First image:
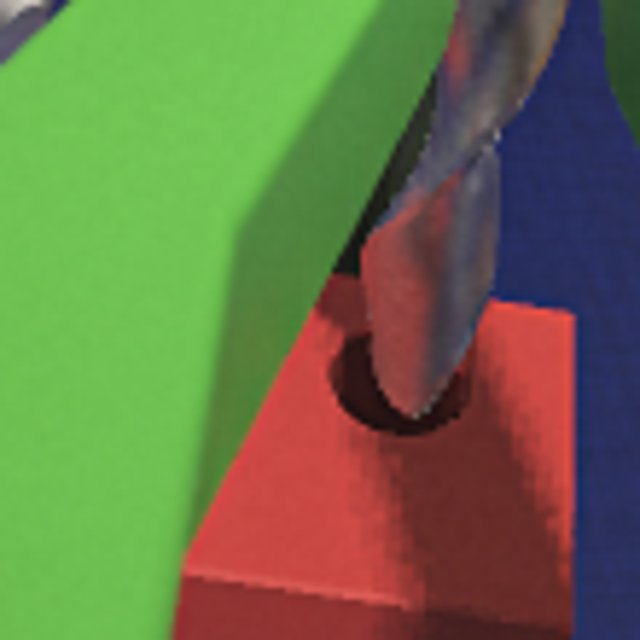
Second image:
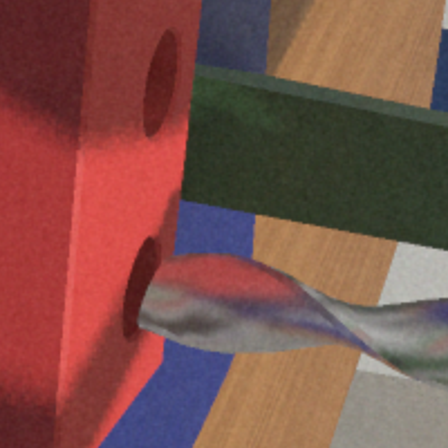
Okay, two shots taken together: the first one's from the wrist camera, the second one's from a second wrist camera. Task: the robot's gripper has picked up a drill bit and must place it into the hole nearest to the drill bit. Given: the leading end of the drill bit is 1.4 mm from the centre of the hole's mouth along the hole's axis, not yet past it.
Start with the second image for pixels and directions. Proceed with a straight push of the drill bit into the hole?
Yes. It's lined up and straight, so push it straight in.
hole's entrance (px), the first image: (399, 378)
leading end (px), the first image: (402, 366)
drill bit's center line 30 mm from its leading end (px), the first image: (479, 60)
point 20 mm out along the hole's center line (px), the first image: (449, 179)
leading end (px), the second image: (155, 290)
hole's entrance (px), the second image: (142, 287)
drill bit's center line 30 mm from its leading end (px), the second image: (437, 340)
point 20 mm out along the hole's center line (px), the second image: (332, 321)
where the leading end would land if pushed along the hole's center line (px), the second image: (141, 288)
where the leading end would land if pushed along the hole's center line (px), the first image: (398, 379)
